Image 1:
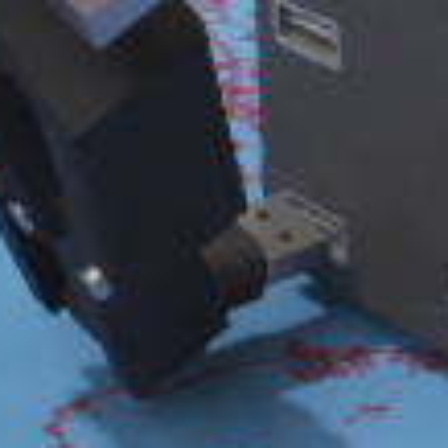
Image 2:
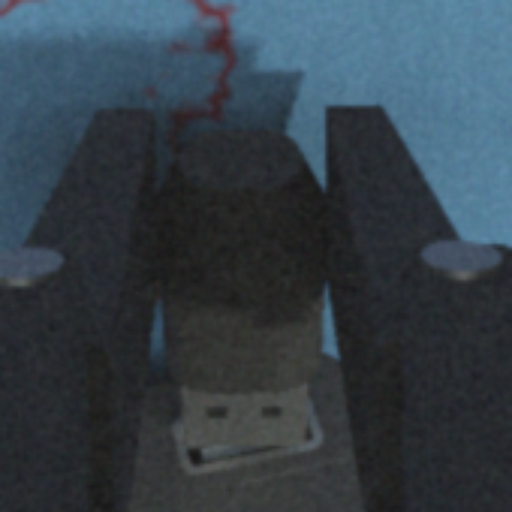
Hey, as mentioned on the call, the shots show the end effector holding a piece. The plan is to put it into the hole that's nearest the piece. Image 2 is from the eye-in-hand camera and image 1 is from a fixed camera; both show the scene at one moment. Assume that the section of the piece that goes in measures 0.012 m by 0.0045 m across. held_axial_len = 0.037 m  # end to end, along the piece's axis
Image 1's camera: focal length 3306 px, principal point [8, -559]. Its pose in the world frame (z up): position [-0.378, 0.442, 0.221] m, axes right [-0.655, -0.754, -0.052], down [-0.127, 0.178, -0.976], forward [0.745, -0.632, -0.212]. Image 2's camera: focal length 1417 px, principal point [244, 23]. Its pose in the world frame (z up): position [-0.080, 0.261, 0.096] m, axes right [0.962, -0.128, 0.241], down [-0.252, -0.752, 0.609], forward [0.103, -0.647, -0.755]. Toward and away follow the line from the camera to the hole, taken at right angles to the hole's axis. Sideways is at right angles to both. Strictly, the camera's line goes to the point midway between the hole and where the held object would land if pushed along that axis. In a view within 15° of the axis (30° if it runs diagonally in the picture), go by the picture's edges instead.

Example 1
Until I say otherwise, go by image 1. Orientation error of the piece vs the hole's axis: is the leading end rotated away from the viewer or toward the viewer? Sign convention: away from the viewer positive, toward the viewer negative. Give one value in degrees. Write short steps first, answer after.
If it were straight, the piece would be seen about 56° from end-on
It's seen about 56° from end-on
Its tail end leans 56 - 56 = 0°
Answer: 0
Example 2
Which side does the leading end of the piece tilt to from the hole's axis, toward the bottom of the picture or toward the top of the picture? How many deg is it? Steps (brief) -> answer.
Leading end at [304, 227]
10 mm back along its center line: [248, 248]
If it were straight, that would be at [248, 248]
The difference has a component of 0.0 px toward the top of the picture
At about 7.5 px/mm, that's 0.0 / 7.5 = 0.0 mm
Its tail end leans asin(0.0 / 10) = 0° that way
Answer: 0 degrees
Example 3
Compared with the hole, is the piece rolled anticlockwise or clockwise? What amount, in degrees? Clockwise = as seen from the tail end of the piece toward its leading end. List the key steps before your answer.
Across its leading end, its midline runs from [302, 240] to [306, 214]
Matched to the hole, that would run from [305, 242] to [304, 212]
So it's rolled about 13° clockwise
Answer: Clockwise, 13 degrees
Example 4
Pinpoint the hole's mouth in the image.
[313, 227]
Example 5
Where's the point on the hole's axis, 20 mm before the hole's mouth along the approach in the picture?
[199, 269]
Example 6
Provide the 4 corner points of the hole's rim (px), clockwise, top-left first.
[284, 194], [342, 225], [343, 260], [285, 228]
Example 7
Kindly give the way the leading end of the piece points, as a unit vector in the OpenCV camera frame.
[0.83, -0.16, 0.54]
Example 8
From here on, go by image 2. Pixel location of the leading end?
[244, 427]
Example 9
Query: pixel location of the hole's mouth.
[247, 432]
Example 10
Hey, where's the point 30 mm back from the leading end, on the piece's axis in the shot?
[241, 220]
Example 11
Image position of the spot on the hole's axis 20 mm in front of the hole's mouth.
[245, 303]
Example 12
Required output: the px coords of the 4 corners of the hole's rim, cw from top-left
[180, 424], [300, 398], [315, 440], [191, 467]
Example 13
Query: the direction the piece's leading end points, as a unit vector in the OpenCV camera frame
[0.01, 0.78, 0.63]
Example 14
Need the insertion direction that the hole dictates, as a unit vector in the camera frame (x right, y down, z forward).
[0.01, 0.78, 0.63]
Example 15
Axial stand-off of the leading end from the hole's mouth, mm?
1.9 mm
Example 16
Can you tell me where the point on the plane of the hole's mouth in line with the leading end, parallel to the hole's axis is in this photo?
[244, 439]
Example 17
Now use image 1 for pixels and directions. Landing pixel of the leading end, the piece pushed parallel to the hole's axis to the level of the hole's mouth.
[315, 223]
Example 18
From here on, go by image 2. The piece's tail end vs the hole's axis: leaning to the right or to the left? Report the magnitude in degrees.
0 degrees
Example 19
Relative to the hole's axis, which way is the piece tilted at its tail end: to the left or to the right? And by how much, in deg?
0 degrees
